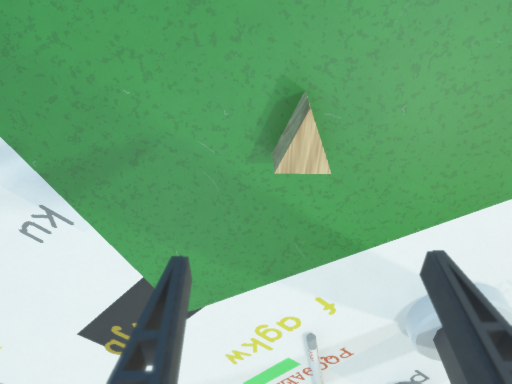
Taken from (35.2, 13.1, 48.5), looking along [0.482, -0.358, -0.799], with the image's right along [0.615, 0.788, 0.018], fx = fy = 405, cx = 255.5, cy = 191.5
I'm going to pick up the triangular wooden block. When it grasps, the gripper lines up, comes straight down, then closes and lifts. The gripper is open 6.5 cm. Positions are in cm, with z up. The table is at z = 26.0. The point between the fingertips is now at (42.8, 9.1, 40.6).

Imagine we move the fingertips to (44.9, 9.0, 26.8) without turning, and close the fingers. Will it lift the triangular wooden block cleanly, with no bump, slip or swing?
Yes.
